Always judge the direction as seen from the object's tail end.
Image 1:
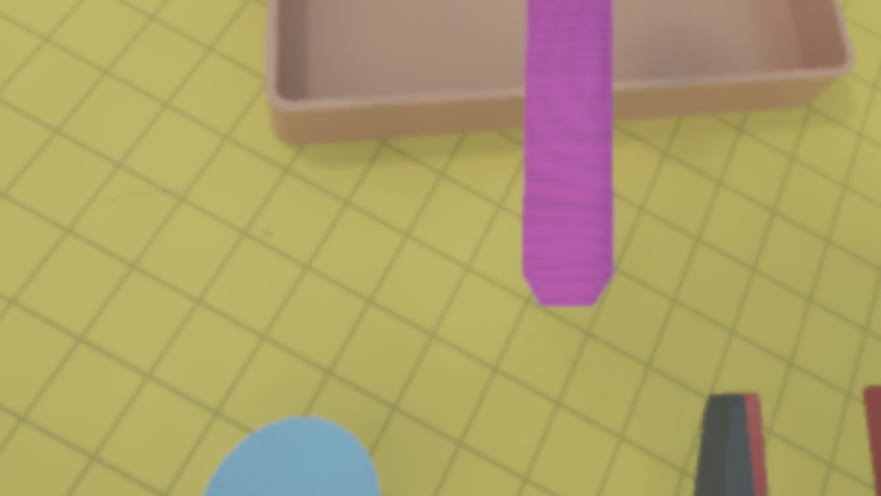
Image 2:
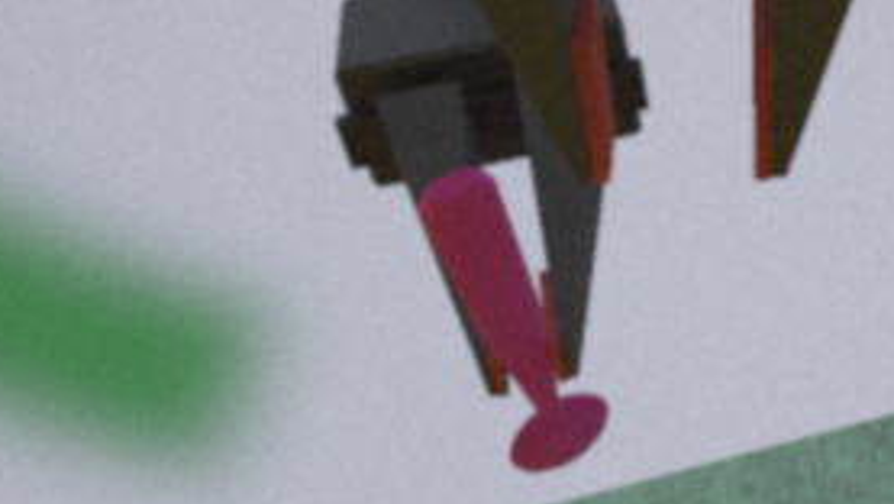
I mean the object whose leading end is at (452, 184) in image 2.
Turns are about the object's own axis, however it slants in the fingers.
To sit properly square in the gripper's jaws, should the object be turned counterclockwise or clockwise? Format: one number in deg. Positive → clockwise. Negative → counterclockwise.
-18
